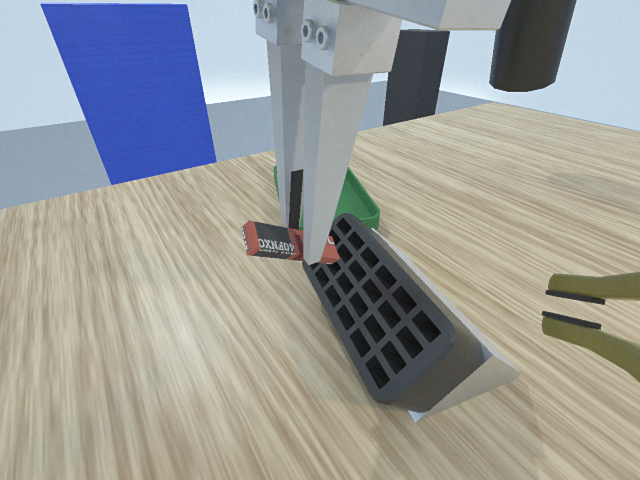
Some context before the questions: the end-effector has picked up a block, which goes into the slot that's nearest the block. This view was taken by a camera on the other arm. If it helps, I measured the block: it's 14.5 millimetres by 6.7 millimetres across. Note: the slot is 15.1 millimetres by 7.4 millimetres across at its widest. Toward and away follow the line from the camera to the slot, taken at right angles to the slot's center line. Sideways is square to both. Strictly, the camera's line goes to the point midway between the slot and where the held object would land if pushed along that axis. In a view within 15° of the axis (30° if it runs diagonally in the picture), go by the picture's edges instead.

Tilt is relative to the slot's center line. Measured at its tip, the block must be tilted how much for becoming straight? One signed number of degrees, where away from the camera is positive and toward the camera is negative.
-11°
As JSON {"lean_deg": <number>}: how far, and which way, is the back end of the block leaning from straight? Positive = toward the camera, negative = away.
{"lean_deg": 11}
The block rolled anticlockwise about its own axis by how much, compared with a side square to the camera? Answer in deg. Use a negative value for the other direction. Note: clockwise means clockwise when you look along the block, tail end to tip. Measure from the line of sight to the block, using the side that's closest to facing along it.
35
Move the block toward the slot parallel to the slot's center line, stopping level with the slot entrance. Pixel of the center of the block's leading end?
(356, 266)
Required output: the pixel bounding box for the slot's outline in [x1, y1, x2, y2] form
[347, 258, 367, 282]
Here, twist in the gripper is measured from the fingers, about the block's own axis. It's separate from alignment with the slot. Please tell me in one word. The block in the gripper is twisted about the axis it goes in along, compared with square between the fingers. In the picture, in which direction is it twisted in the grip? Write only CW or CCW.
CW
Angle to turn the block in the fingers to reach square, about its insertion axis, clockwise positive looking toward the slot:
-23°
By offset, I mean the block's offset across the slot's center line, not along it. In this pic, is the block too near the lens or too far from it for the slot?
Too far
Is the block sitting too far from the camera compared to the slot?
Yes
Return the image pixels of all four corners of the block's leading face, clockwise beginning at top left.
(323, 242), (331, 236), (339, 259), (331, 264)
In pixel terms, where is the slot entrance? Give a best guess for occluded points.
(357, 270)
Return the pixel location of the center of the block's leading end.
(331, 250)
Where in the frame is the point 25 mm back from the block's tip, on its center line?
(299, 245)
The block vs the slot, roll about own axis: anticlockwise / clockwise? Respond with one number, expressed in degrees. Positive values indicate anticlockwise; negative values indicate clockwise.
-23
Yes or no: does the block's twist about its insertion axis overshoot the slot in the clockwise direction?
Yes
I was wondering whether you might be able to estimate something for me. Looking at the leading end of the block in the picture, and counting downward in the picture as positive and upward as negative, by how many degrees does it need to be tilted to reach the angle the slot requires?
+16°
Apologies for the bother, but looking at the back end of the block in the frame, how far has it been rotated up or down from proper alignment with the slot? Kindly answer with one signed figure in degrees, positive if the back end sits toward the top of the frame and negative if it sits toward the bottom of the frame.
-16°
